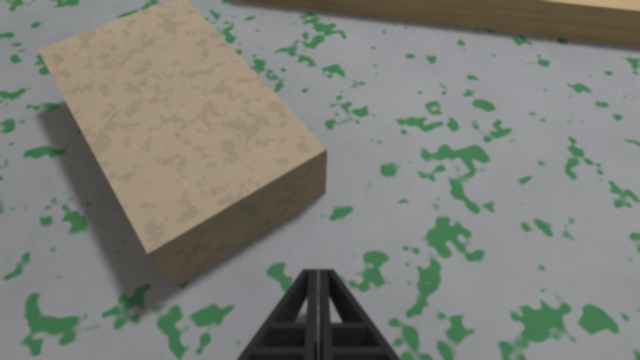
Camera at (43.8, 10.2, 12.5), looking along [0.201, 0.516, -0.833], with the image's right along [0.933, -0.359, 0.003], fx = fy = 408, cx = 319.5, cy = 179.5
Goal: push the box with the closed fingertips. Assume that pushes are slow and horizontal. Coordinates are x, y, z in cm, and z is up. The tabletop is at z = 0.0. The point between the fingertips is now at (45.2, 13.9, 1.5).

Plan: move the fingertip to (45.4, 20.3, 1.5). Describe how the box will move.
It slides, and turns counterclockwise by about 20° (seen from above).

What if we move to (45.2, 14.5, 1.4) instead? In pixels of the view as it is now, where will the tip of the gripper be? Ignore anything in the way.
(310, 263)
